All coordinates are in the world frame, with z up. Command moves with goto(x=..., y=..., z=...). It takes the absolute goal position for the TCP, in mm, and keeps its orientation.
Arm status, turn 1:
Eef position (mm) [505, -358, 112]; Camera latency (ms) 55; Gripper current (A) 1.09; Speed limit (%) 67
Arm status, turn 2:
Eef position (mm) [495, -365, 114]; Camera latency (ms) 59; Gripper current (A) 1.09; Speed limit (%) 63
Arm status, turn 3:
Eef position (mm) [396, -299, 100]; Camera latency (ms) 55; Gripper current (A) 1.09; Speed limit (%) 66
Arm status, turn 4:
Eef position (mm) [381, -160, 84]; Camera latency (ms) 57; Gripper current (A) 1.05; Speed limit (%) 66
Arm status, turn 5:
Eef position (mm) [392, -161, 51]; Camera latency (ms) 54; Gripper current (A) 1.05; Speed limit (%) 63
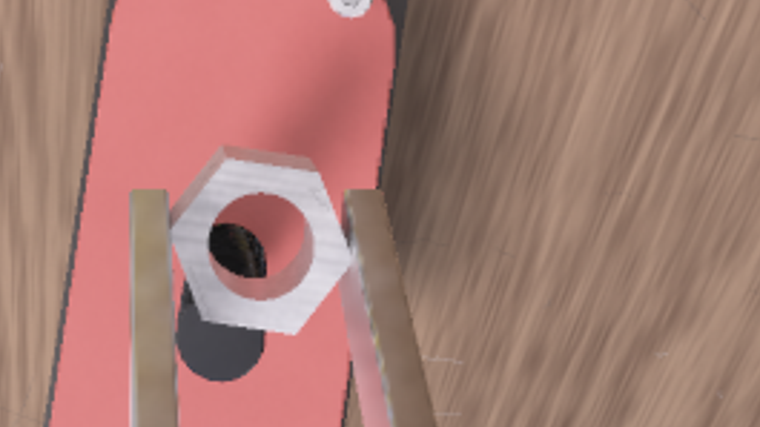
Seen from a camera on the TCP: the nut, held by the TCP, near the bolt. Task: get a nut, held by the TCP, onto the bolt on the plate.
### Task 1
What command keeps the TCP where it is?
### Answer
goto(x=392, y=-161, z=51)
